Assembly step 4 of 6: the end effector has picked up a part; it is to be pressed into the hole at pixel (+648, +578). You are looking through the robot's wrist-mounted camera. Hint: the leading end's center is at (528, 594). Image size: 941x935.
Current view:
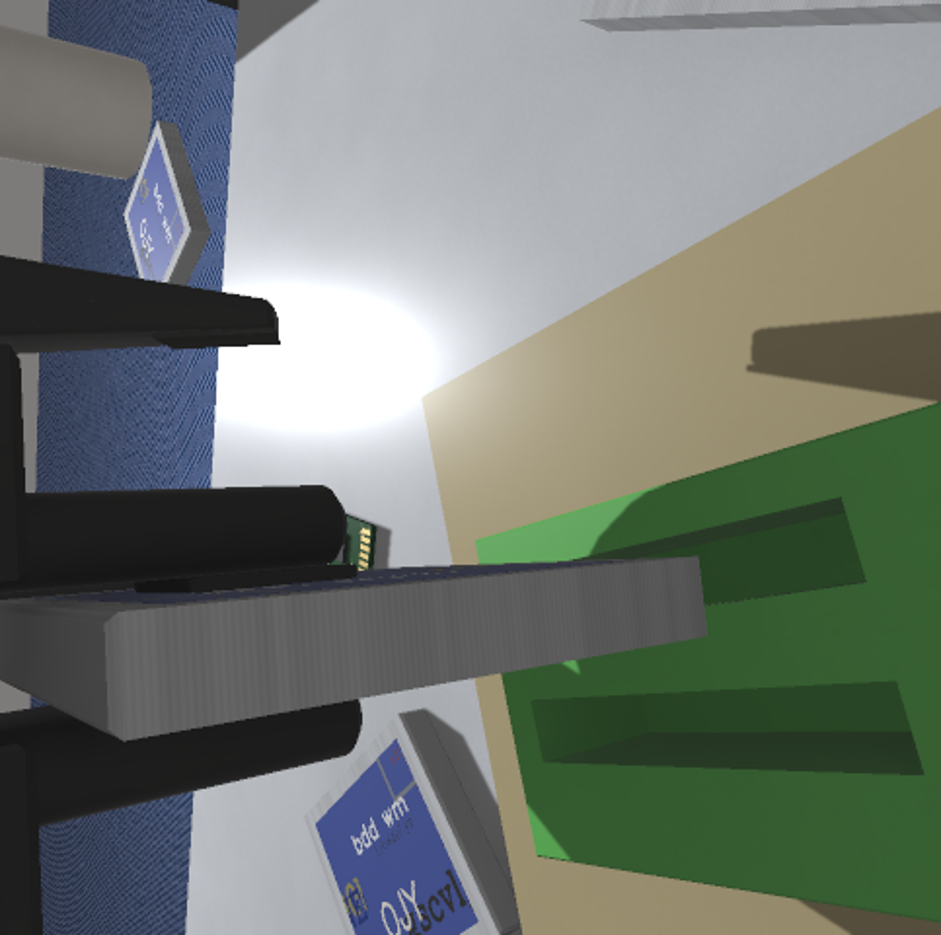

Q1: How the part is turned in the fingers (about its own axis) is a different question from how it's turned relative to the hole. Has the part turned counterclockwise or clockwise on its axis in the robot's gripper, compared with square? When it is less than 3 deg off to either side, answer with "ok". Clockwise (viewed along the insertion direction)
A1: ok

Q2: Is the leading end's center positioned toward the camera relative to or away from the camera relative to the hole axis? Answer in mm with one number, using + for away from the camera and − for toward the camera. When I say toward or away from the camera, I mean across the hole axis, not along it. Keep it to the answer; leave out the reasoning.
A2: 7.4

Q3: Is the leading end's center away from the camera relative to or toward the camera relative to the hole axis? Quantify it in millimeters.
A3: 7.4 mm away

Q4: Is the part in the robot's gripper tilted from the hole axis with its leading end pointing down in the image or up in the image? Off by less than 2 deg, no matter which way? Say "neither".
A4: neither

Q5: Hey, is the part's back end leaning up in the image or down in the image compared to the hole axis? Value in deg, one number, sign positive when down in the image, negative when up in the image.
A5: -1

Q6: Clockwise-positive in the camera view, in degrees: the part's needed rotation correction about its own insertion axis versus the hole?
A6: -8°

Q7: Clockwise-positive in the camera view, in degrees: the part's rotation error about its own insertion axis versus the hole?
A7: 8°

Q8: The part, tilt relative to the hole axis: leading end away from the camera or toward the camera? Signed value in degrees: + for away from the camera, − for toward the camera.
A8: 0

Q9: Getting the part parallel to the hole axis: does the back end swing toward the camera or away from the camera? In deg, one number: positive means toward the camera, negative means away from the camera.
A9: 0
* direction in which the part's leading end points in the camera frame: [0.85, 0.00, 0.52]
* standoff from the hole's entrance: 12.5 mm
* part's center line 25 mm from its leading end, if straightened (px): (353, 616)
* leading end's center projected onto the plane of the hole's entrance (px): (599, 585)
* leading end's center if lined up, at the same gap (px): (576, 587)
